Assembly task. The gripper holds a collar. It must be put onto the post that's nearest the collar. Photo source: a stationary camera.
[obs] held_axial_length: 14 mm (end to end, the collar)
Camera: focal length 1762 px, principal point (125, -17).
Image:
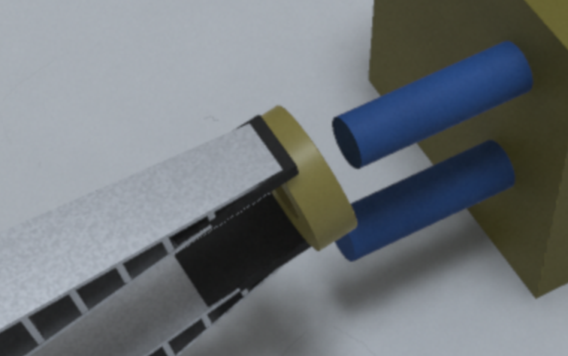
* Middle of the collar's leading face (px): (316, 165)
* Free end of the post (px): (346, 143)
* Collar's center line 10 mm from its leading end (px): (289, 183)
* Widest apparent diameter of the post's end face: 57 px
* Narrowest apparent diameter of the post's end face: 19 px
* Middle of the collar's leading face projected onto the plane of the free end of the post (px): (351, 150)
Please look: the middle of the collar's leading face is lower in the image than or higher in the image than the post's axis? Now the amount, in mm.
Lower, 2.6 mm
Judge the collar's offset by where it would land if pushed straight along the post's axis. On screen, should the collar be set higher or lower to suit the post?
higher
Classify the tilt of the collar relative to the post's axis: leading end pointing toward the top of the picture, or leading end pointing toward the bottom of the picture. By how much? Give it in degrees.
Up, 8.1°
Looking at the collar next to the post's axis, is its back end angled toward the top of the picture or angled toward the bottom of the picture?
Down
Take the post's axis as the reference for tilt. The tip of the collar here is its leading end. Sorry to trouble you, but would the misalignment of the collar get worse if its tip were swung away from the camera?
No
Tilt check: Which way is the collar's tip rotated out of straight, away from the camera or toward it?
The tip is rotated 10.1° toward the camera.
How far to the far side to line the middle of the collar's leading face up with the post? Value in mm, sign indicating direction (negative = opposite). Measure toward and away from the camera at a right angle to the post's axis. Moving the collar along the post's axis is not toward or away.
1.5
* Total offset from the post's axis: 3.0 mm
